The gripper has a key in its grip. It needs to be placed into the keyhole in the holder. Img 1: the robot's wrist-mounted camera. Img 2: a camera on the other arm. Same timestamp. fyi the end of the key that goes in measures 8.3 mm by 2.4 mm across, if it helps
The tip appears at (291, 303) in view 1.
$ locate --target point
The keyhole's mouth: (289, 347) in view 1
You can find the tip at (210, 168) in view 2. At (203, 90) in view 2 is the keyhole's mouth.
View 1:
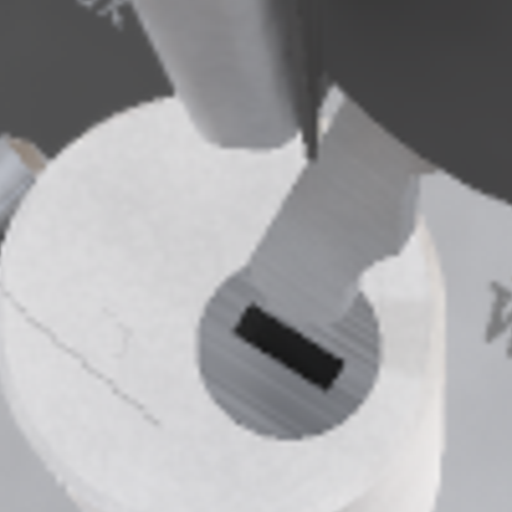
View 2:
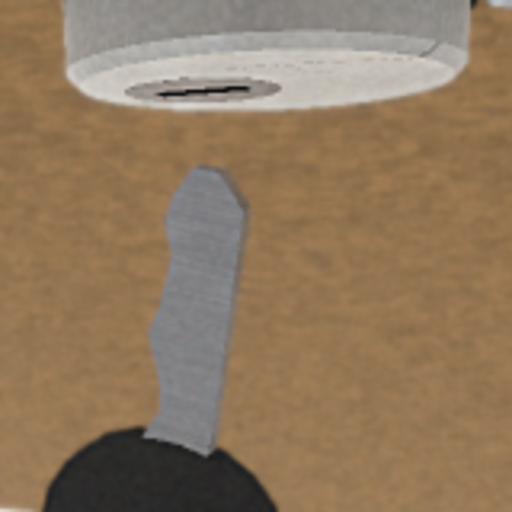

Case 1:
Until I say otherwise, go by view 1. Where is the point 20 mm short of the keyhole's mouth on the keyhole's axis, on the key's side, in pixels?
(268, 254)

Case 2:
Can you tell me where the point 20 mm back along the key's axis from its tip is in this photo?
(374, 181)

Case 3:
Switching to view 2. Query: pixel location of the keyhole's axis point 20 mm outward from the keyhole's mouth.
(208, 313)

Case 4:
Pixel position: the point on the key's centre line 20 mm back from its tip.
(184, 367)

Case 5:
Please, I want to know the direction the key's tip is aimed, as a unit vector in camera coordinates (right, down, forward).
[0.13, -0.87, -0.47]

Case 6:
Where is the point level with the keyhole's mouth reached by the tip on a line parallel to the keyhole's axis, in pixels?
(208, 92)

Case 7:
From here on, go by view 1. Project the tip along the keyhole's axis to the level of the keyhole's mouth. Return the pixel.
(297, 332)

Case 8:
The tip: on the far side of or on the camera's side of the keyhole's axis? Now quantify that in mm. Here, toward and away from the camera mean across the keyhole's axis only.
1.0 mm to the far side

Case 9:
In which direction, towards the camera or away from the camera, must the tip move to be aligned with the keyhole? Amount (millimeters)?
1.0 mm towards

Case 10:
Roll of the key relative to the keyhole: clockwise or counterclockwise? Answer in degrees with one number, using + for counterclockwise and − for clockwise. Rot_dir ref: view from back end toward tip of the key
+2

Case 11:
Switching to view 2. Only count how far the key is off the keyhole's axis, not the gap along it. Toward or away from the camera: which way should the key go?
Toward the camera

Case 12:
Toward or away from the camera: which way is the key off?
Away from the camera
